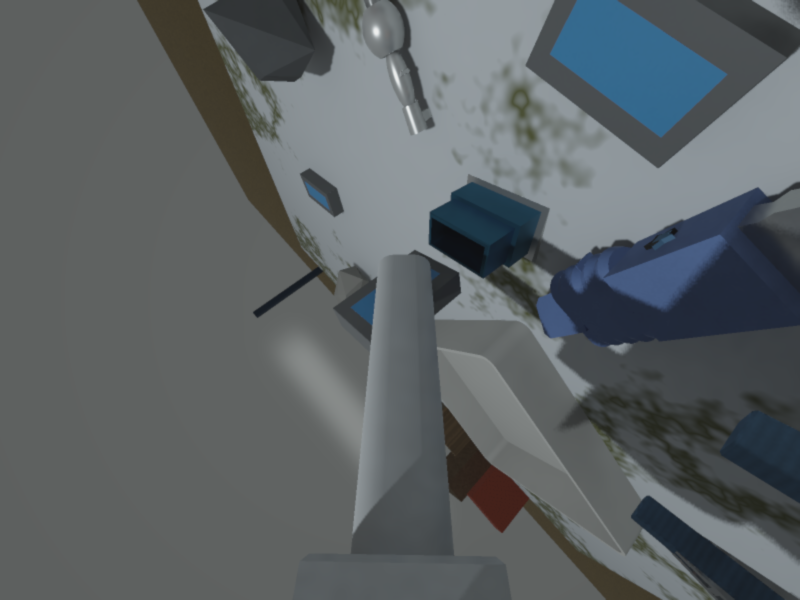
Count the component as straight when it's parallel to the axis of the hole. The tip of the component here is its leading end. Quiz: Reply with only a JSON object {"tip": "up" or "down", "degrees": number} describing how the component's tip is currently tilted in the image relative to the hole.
{"tip": "up", "degrees": 4}
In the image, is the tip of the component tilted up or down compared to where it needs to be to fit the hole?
up
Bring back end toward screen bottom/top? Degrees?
Toward screen top, 4°
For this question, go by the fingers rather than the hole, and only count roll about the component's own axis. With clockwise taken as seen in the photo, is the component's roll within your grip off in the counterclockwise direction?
Yes
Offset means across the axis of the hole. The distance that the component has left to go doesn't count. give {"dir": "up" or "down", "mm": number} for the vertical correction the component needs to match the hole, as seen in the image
{"dir": "up", "mm": 5}
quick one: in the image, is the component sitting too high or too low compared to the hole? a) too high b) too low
b
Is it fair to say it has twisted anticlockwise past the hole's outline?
Yes
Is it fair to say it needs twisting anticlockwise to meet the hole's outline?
No
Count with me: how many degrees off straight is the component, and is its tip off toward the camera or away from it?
4 degrees, toward the camera.
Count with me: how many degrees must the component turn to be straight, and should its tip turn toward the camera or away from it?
4 degrees, away from the camera.
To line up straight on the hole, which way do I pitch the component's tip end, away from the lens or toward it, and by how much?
Away from the lens, 4°
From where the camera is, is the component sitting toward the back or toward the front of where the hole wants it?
back
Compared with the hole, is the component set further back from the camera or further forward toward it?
Further back
